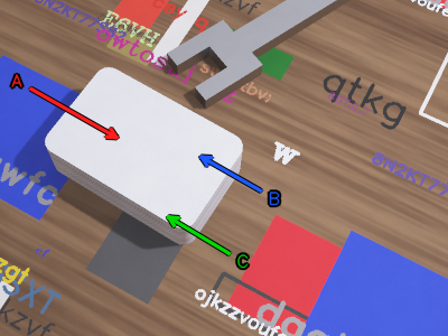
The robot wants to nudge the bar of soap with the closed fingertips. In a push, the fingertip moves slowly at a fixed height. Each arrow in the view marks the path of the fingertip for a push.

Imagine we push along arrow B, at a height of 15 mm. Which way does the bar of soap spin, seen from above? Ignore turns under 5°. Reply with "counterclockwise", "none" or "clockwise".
counterclockwise

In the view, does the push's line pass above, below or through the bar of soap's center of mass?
Above it

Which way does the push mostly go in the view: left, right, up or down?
left
